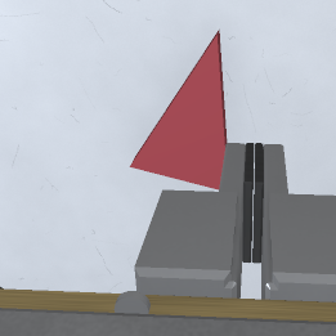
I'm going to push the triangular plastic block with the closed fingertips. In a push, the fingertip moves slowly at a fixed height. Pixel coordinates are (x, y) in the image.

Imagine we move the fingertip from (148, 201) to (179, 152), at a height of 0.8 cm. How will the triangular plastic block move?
It slides along with almost no turn.
